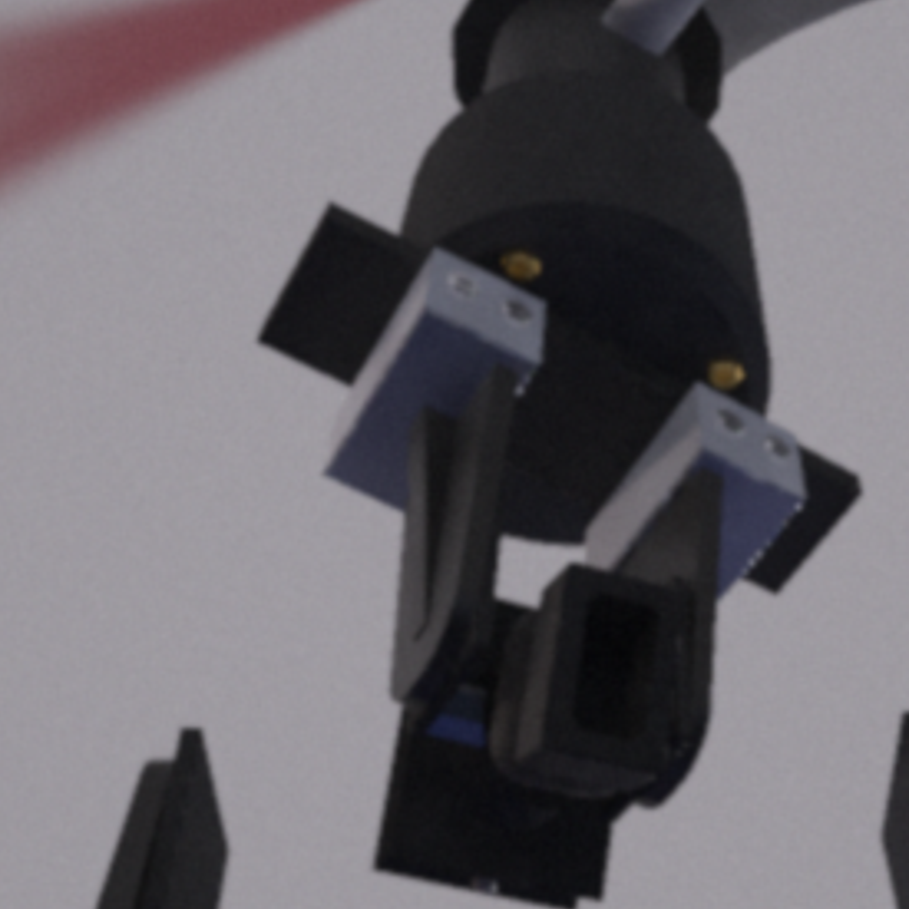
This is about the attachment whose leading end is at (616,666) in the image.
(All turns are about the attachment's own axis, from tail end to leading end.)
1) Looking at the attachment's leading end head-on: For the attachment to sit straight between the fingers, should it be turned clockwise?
yes
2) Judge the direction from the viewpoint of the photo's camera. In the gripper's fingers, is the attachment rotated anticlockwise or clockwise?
anticlockwise
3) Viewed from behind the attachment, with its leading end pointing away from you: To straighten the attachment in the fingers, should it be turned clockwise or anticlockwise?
anticlockwise
